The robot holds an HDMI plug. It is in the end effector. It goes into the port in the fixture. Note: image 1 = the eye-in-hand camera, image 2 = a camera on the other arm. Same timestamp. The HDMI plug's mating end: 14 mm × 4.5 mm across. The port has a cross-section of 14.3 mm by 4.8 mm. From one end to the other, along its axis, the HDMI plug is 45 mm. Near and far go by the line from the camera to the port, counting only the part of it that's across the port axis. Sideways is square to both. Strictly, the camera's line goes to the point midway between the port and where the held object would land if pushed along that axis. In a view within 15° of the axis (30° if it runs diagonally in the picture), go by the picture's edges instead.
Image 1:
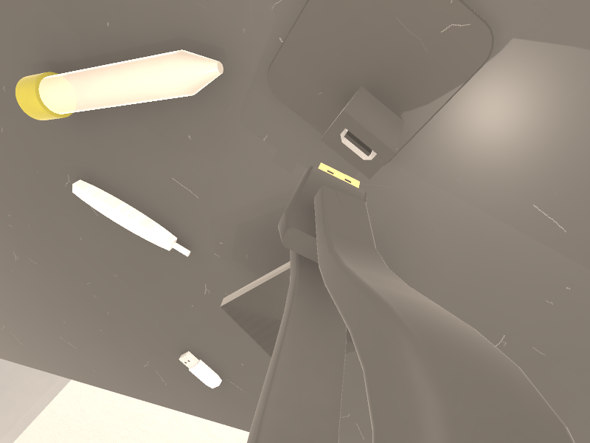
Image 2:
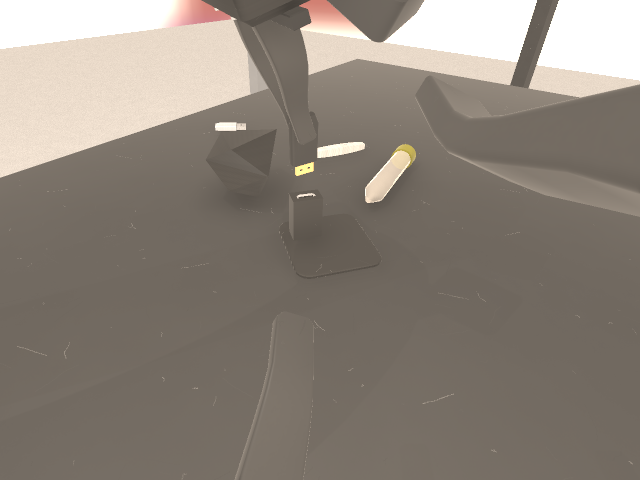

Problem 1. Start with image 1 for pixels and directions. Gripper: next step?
Tilt the HDMI plug's rear end 4° left and 6° away from the camera, pivoting on its tip. Twist it 12° clockwise, as seen from its rear end. Move the HDMI plug 0.9 mm right and 5.6 mm towards the camera. Then guide it straight in.
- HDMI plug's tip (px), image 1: [337, 177]
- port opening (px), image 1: [356, 146]
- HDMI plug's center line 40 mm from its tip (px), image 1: [318, 239]
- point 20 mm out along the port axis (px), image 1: [345, 169]
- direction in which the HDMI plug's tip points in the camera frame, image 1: [0.21, -0.46, 0.86]
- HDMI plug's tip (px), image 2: [303, 172]
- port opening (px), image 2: [305, 195]
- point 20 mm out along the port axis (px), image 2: [306, 171]
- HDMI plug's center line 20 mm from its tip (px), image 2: [303, 148]
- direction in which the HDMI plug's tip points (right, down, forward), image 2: [-0.03, 0.71, 0.70]
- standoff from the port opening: 16.7 mm
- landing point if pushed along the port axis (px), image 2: [303, 192]
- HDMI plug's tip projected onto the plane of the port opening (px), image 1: [347, 157]
